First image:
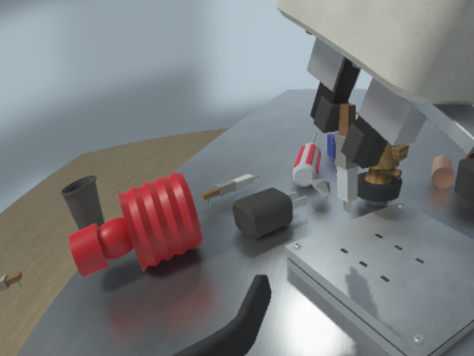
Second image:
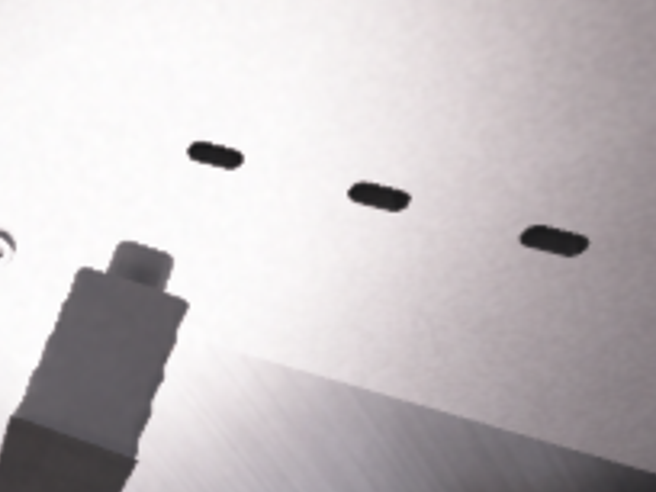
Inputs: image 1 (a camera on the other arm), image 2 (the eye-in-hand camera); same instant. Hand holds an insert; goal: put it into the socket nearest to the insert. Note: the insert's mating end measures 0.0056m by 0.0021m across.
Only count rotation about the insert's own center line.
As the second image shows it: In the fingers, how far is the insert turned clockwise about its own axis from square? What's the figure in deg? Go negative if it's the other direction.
+2
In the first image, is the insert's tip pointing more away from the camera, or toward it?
Away
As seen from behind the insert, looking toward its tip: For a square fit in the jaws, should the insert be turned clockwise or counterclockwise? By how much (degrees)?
Counterclockwise, 2°
